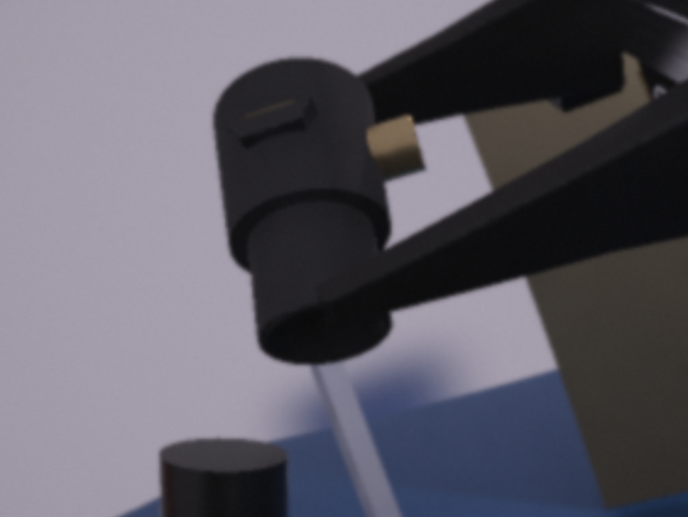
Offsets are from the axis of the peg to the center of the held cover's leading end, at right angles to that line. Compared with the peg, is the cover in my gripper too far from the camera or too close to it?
It's too far from the camera.
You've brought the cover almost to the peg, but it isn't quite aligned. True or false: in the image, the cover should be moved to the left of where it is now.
True
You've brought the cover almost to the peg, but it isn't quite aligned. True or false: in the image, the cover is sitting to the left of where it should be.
False
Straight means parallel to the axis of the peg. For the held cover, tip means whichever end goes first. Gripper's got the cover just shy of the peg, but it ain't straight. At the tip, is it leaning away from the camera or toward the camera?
Toward
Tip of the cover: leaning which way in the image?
Right
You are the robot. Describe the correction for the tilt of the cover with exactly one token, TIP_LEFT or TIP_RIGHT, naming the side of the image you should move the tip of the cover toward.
TIP_LEFT
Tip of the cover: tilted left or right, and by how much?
Right by 6.7°
